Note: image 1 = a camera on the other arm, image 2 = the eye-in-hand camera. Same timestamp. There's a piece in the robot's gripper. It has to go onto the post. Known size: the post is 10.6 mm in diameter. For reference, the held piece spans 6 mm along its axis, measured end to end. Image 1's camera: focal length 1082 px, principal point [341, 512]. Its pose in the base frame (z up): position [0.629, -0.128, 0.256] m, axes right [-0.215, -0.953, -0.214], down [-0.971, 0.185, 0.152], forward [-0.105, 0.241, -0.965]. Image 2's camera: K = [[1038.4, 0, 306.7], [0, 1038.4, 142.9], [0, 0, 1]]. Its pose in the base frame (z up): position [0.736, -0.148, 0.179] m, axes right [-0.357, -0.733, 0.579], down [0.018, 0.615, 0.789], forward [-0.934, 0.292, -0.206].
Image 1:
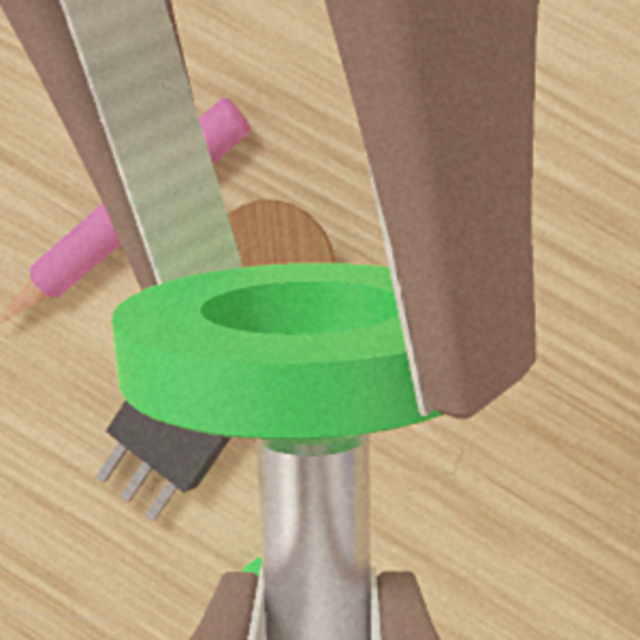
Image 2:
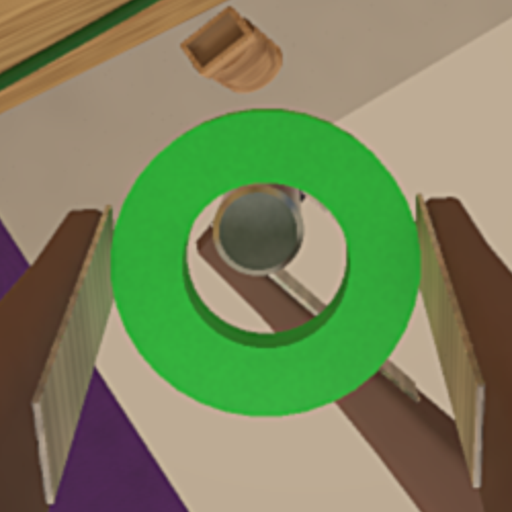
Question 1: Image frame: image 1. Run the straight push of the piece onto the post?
Yes. It's lined up and straight, so push it straight on.

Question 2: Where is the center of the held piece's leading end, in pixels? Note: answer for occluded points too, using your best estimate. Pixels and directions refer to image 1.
[304, 372]

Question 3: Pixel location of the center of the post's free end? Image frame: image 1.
[312, 426]

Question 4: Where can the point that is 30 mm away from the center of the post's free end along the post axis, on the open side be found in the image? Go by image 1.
[302, 72]

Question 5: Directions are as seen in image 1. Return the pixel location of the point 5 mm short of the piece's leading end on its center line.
[303, 316]

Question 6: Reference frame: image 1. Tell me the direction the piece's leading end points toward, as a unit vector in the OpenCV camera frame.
[0.02, 0.90, 0.43]

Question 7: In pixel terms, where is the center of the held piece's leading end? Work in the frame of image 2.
[267, 254]

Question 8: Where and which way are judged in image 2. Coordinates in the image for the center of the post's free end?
[258, 231]

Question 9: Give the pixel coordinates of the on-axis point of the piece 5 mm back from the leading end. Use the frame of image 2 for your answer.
[266, 264]

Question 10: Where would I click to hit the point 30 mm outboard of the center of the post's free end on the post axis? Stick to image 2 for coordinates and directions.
[250, 290]

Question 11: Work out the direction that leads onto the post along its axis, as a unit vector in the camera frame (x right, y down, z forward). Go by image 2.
[-0.02, -0.08, 1.00]

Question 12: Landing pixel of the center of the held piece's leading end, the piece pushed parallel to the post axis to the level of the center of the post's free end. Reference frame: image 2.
[267, 245]

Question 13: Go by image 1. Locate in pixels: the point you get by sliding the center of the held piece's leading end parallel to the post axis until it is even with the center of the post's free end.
[306, 433]

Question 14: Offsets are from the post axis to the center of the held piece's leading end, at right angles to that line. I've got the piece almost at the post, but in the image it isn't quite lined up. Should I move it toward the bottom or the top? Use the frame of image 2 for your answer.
top
